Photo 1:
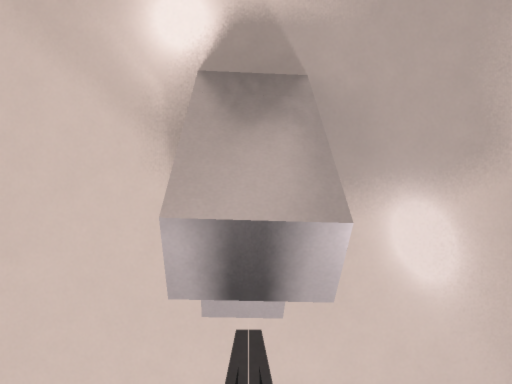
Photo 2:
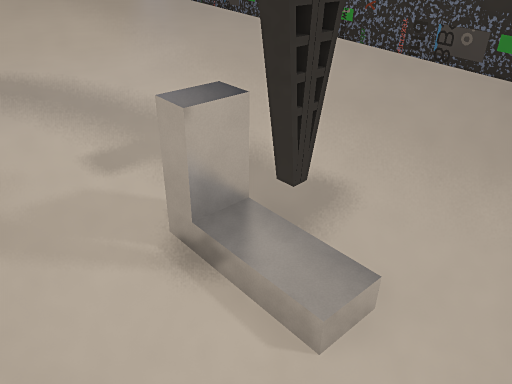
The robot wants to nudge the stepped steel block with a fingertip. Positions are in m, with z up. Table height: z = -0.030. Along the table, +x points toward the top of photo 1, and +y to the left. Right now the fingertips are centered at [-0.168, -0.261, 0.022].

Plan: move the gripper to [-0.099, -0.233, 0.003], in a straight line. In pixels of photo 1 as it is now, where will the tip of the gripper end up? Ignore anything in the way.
[133, 110]

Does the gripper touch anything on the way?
Yes.

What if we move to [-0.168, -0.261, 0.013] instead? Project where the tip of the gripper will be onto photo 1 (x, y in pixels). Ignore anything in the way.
[248, 312]

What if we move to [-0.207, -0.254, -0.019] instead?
[234, 309]

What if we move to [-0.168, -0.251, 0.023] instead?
[216, 341]

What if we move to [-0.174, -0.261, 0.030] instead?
[248, 372]

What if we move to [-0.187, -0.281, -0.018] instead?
[297, 281]

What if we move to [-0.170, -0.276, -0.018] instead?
[286, 251]

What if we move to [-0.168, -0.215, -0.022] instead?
[133, 243]

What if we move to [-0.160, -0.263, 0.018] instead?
[255, 309]
